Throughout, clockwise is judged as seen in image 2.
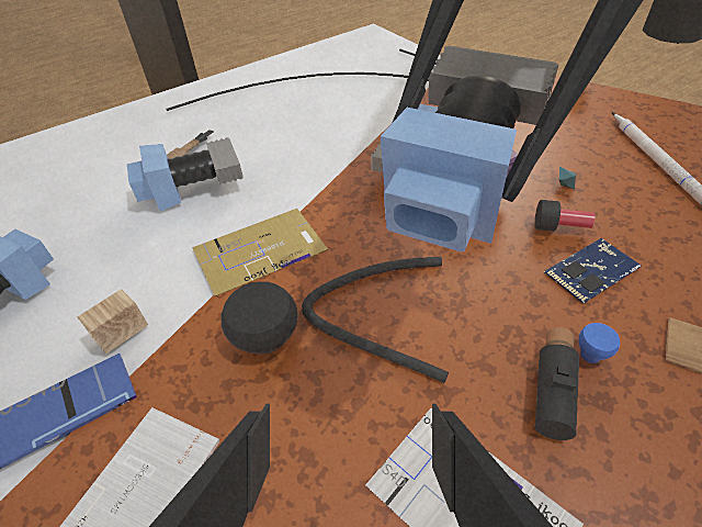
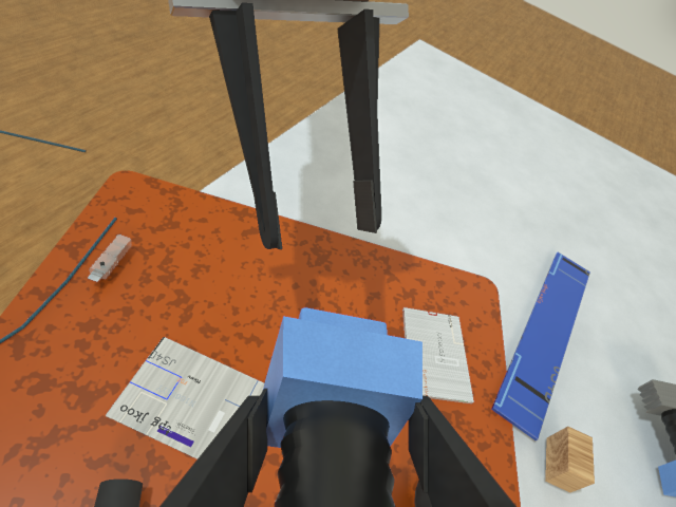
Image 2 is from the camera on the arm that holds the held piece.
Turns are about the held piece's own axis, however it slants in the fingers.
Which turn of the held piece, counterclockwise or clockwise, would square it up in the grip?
Counterclockwise
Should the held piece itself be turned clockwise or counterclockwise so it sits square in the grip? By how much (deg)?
Counterclockwise, 15 degrees
